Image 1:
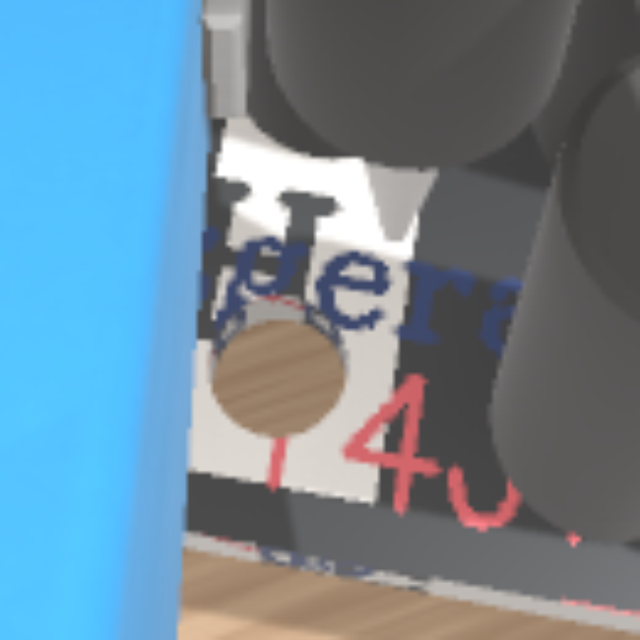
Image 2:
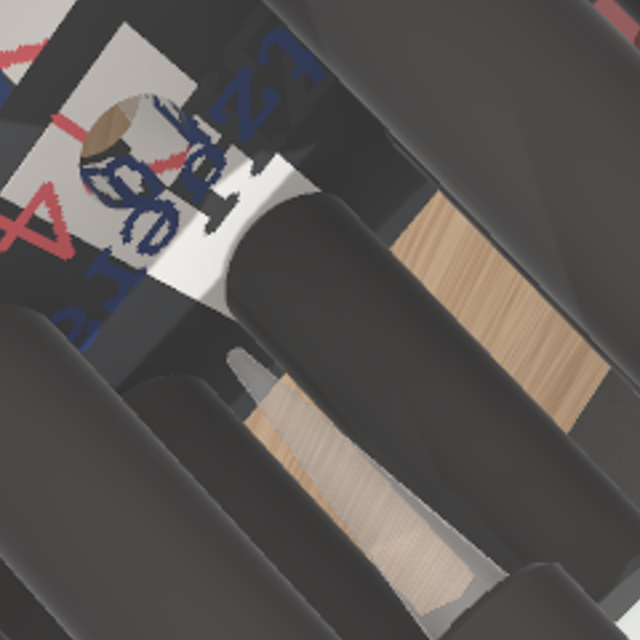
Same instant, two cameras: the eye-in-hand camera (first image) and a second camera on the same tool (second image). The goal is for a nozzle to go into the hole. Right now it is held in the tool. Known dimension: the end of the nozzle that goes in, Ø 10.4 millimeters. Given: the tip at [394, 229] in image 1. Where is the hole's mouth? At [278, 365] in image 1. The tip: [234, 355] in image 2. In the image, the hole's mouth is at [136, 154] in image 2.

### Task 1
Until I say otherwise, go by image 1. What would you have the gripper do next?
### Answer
Move the nozzle 9.2 mm left and 6.7 mm to the near side. Then slide it straight in.
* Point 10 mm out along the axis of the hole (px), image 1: [275, 331]
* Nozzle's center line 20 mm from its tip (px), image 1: [404, 135]
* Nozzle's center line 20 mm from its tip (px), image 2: [366, 497]
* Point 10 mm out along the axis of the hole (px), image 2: [206, 228]
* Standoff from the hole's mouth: 14.9 mm
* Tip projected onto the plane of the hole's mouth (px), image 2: [139, 253]
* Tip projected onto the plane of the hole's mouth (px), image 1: [389, 286]
